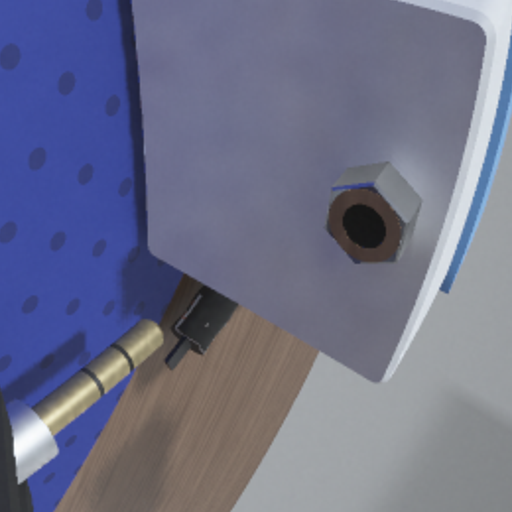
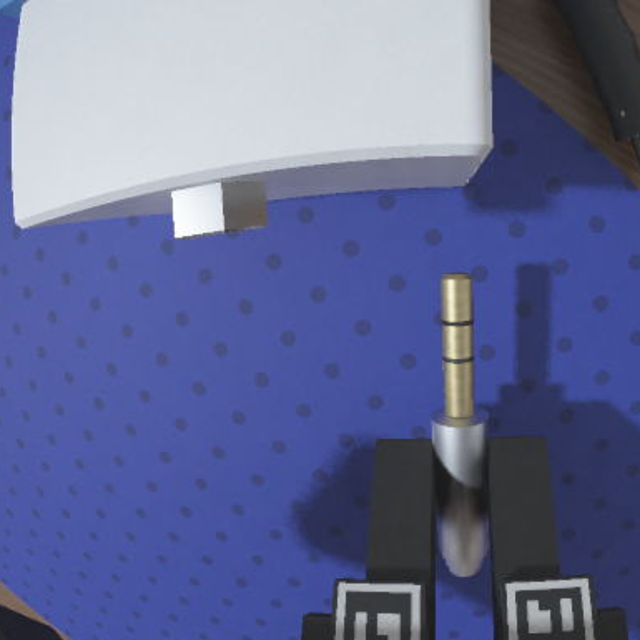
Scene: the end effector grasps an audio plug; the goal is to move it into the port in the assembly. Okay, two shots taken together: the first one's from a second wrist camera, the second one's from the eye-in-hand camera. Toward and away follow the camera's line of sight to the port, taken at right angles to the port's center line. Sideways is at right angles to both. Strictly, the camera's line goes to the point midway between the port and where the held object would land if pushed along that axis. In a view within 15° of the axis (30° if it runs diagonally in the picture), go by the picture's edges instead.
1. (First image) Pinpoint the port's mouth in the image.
[364, 226]
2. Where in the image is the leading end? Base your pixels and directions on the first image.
[153, 329]
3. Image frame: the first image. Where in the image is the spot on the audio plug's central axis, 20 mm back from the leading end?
[77, 393]
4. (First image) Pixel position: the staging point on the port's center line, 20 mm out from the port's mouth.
[299, 311]
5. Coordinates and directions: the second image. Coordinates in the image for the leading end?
[456, 273]
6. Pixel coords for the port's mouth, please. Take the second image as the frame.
[220, 233]
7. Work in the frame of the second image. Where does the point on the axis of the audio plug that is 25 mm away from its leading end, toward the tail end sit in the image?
[459, 393]
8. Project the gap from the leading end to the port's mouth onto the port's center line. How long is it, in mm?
12 mm
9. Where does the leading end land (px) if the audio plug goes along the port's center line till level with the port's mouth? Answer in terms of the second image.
[455, 214]
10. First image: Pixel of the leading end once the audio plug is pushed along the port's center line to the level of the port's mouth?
[191, 296]
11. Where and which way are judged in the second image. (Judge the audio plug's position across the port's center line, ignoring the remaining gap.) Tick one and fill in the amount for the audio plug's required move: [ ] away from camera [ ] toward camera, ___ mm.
Toward camera, 24 mm
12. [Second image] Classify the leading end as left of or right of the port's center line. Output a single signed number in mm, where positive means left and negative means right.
-38
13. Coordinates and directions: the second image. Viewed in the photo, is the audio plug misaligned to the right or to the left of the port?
Right
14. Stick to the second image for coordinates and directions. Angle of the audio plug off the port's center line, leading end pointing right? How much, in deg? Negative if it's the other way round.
0.0
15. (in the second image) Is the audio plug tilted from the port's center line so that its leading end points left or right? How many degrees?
0.0°
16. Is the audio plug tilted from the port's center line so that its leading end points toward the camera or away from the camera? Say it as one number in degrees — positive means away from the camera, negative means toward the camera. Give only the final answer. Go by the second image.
0.0
